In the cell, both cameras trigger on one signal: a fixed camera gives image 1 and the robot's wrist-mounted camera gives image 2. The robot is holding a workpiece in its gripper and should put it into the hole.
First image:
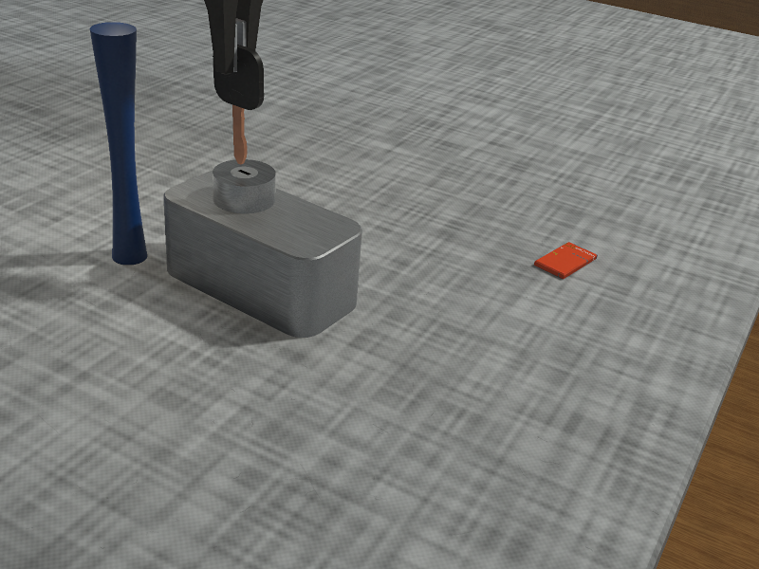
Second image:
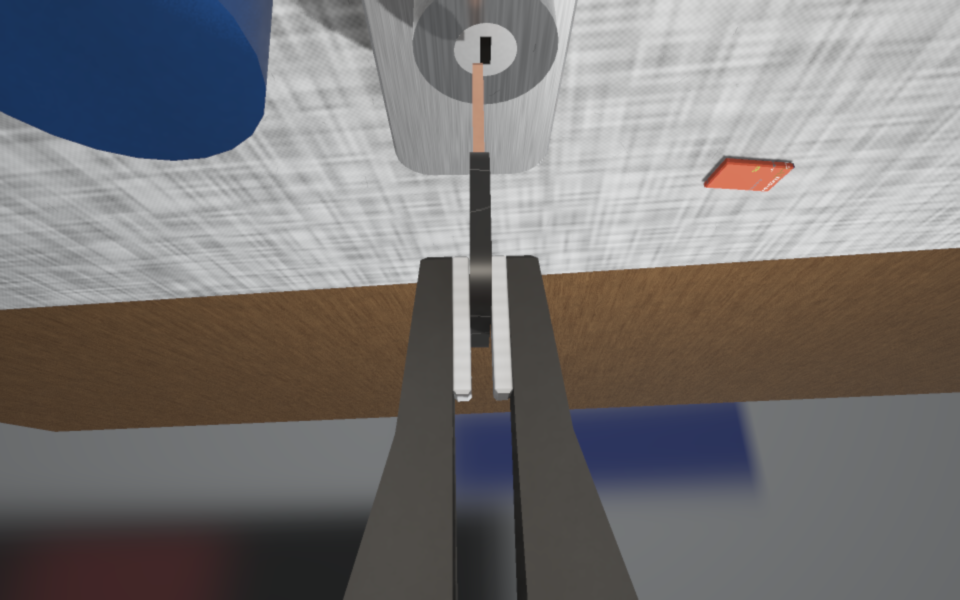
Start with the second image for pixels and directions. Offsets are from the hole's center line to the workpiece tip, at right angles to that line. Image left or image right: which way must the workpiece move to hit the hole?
Image right

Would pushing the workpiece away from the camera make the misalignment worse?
No

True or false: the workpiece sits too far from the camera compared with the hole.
False
